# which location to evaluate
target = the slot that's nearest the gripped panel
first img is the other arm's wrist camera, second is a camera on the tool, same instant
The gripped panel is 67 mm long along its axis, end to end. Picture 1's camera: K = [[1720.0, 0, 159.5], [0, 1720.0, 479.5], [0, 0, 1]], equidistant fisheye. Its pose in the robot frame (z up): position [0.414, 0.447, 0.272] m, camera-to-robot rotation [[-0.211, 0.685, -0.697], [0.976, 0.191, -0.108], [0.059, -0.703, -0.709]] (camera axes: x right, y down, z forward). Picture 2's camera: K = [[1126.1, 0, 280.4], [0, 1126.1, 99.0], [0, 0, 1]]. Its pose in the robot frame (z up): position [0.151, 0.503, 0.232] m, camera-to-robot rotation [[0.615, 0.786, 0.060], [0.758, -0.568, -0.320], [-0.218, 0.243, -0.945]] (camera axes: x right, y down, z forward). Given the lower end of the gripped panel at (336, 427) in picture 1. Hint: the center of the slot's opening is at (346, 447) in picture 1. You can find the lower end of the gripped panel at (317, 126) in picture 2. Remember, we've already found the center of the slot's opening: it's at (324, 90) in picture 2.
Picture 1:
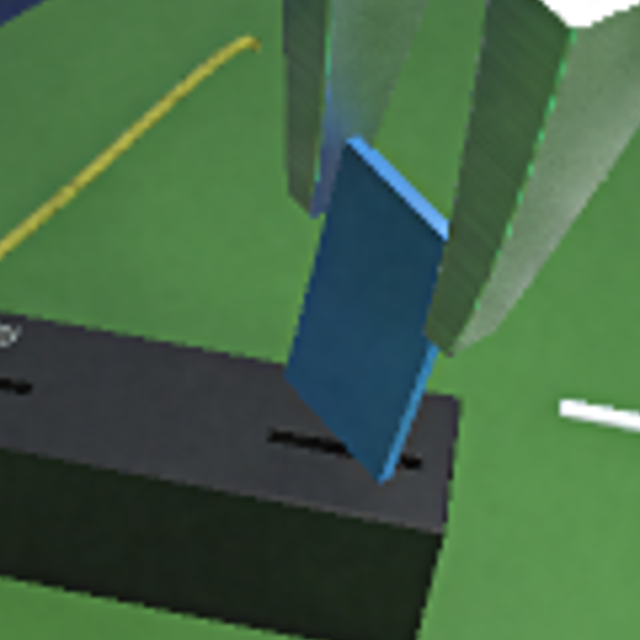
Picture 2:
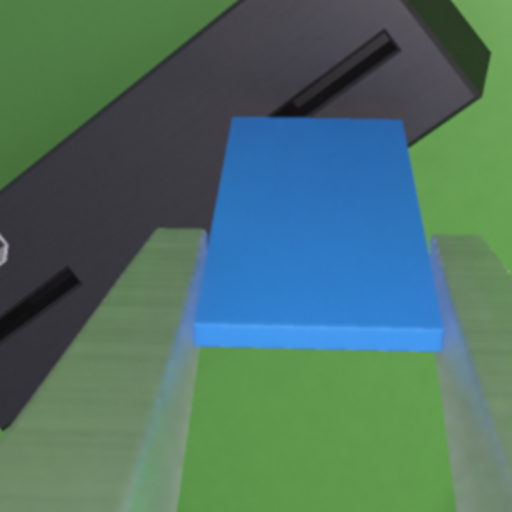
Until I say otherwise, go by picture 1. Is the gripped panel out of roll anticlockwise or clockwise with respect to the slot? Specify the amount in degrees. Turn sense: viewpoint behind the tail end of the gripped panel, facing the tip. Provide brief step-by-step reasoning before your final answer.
Across its tip, its midline runs from (289, 374) to (384, 480)
Matched to the slot, that would run from (262, 408) to (409, 445)
So it's rolled about 40° clockwise
Answer: 40° clockwise
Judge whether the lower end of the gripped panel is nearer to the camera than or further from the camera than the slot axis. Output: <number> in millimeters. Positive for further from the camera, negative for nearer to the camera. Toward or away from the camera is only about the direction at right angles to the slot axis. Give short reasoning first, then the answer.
Picture 1: tip at (336, 427), slot at (346, 447)
Picture 2: tip at (317, 126), slot at (324, 90)
Let g be the gap along the axis, d the offset away from picture 1's camera, and s the offset to the right in picture 1
s ≈ -2.7 mm
In picture 1 it looks 3.5 mm out along the axis: 0.73 g + 0.68 d = 3.5
In picture 2 it looks 2.7 mm across the axis (right is positive): -0.97 d + 0.25 s = 2.7
Solving: g = 8.0 mm, d = -3.5 mm
Answer: -3.5
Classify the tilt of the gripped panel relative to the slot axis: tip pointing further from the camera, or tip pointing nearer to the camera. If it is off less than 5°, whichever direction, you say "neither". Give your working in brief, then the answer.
Tip at (336, 427)
50 mm back along its center line: (388, 261)
If it were straight, that would be at (372, 218)
The difference has a component of 34.5 px nearer to the camera
At about 3.43 px/mm, that's 34.5 / 3.43 = 10.1 mm
Its tail end leans asin(10.1 / 50) = 12° that way, so its tip points further from the camera
Answer: further
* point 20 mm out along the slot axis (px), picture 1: (360, 371)
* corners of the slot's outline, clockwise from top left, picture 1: (274, 427), (421, 455), (419, 468), (271, 439)
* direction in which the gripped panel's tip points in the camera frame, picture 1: [-0.09, 0.53, 0.84]
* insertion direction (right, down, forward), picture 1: [-0.06, 0.70, 0.71]
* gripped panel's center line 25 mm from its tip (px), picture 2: (317, 186)
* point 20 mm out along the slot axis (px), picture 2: (302, 119)
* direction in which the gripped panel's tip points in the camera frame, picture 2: [0.03, -0.35, 0.94]
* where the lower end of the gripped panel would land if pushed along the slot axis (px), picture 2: (325, 114)
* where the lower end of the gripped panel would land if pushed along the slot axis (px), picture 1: (331, 457)
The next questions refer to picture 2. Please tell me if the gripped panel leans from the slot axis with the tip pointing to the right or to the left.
left
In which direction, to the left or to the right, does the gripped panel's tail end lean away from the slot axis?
right
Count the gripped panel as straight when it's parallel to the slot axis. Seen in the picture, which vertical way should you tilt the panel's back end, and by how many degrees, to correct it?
Up, 6°
